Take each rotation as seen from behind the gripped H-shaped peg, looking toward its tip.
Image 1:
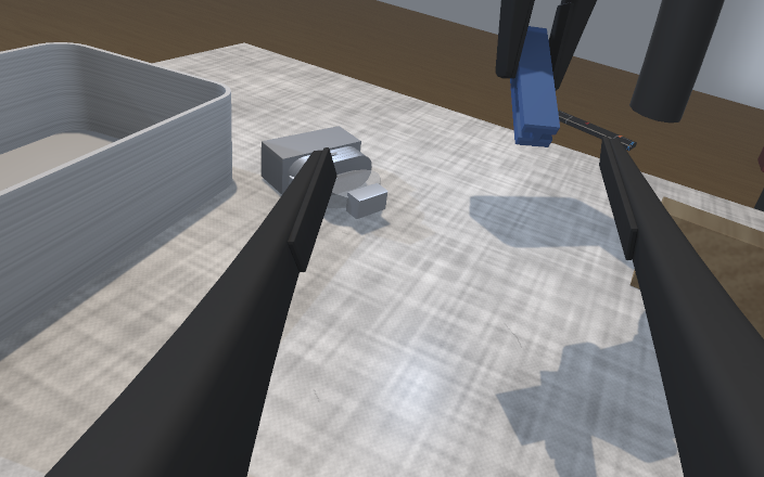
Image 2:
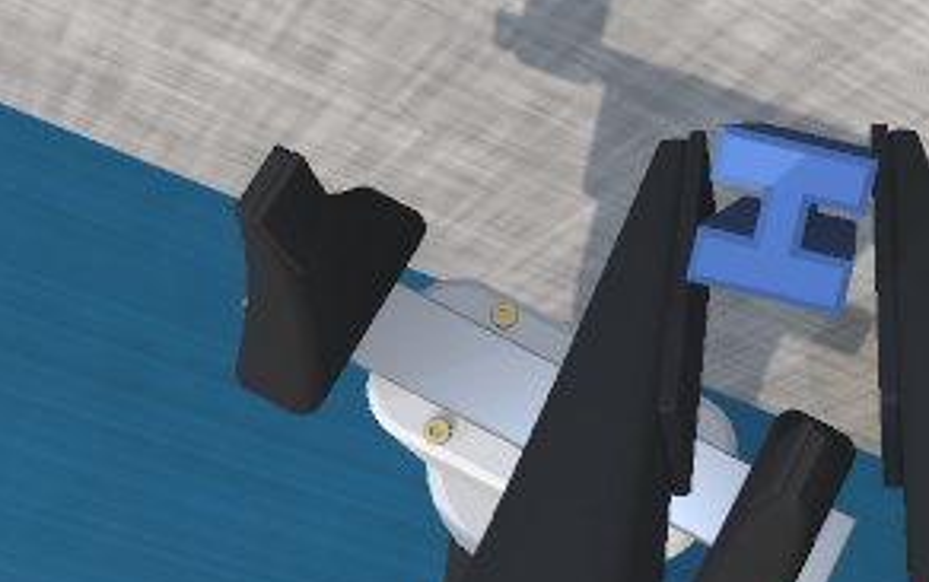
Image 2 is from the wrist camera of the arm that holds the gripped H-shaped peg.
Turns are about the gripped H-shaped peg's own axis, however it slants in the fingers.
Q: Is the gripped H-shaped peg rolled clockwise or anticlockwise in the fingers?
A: Clockwise
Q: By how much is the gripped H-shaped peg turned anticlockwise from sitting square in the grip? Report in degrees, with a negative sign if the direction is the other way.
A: -15.6
